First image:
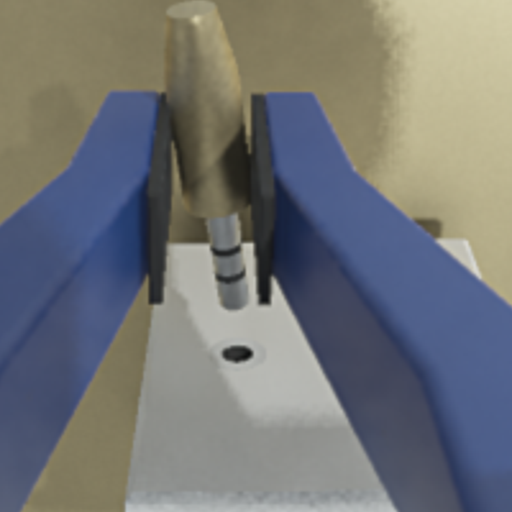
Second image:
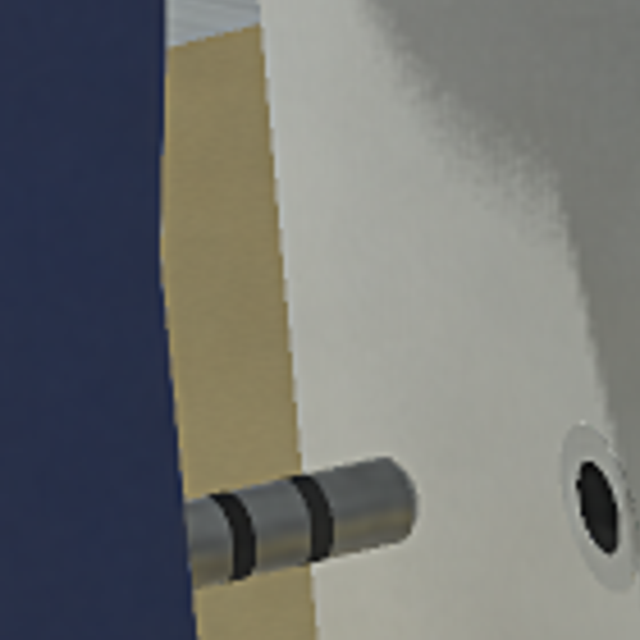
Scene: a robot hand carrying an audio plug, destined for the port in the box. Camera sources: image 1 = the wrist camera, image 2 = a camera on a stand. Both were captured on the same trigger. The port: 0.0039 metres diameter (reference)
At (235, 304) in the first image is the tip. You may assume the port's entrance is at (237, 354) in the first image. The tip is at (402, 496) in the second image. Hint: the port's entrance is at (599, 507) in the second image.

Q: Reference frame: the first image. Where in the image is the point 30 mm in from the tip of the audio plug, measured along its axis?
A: (198, 63)

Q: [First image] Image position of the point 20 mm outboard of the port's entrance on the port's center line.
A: (234, 205)

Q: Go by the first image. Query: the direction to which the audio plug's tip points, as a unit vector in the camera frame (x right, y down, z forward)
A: [0.12, 0.92, 0.36]

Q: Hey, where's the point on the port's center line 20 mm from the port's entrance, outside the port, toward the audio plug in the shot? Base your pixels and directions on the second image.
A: (145, 622)

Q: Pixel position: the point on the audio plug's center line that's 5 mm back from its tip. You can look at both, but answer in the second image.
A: (294, 521)

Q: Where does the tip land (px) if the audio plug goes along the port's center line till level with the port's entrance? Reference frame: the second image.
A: (596, 448)

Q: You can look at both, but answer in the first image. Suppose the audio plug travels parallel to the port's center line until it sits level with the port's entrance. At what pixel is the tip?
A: (236, 366)

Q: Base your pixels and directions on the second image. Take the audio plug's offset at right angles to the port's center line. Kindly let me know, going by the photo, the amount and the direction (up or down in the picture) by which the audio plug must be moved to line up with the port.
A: Down, 2 mm

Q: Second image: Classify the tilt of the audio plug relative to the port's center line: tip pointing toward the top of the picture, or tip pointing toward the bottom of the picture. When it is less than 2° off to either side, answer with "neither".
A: neither

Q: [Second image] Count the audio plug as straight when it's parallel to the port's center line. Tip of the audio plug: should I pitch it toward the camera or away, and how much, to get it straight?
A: Toward, 7°

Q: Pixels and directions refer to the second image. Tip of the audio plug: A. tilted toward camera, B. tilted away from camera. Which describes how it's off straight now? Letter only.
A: B

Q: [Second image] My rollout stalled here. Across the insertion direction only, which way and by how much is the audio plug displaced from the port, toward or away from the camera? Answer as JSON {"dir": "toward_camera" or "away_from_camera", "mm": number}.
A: {"dir": "toward_camera", "mm": 1}

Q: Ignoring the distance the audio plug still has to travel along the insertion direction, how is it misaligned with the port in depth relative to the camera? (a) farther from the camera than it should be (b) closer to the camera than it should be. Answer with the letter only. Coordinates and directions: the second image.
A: b

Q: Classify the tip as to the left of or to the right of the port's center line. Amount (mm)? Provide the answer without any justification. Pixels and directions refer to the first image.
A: 0 mm

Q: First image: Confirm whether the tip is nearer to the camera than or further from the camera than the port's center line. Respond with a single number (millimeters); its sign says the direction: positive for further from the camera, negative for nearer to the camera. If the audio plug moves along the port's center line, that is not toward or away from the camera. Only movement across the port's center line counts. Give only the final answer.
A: -3

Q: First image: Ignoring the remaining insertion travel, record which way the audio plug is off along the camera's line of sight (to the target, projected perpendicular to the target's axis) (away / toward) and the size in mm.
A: Toward, 3 mm
